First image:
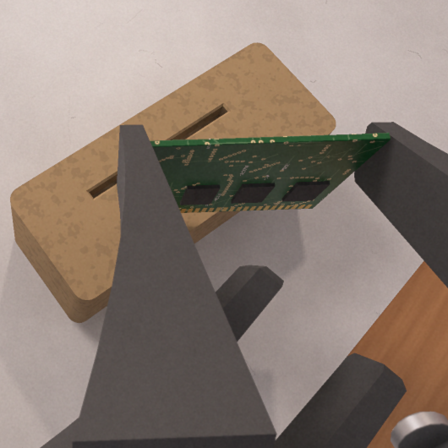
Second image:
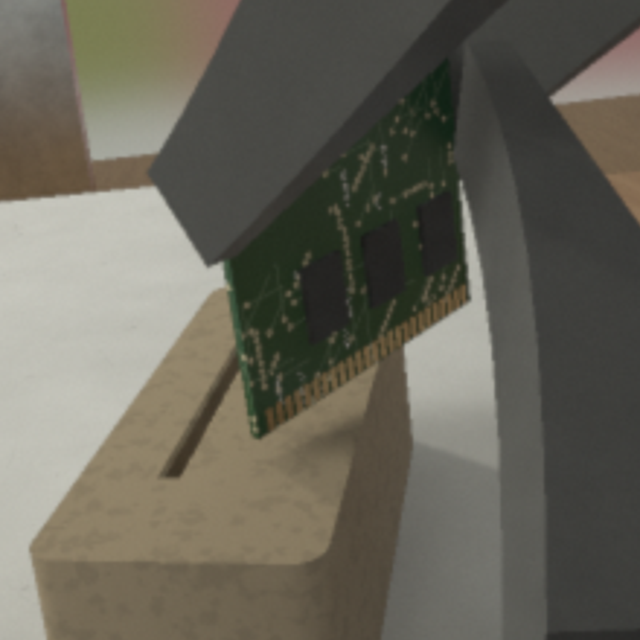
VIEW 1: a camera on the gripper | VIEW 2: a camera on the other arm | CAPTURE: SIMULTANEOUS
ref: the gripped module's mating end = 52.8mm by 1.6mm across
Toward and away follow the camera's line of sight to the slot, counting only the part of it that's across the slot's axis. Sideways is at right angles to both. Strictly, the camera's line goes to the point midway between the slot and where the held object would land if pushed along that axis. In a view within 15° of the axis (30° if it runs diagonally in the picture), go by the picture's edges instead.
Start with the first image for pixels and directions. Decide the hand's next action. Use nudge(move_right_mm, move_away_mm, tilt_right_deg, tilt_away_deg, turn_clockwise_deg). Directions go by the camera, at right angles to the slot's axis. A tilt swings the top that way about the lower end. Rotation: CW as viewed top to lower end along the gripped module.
nudge(-24.4, 10.0, 2, 4, -34)
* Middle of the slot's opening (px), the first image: (161, 149)
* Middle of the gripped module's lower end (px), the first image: (221, 209)
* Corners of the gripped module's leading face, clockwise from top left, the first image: (133, 209), (309, 203), (310, 208), (133, 214)
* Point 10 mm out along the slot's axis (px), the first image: (167, 134)
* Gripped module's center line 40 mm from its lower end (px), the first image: (260, 151)
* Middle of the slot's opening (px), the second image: (216, 394)
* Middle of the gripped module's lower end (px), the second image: (371, 364)
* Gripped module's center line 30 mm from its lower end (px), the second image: (349, 188)
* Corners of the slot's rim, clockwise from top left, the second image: (244, 333), (257, 333), (179, 475), (162, 475)
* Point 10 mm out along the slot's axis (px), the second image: (208, 339)
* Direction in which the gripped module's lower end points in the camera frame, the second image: [0.14, 0.94, 0.32]
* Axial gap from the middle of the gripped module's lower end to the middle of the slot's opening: 0.47 cm
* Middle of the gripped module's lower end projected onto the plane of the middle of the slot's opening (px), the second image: (374, 390)
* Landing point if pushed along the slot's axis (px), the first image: (217, 214)
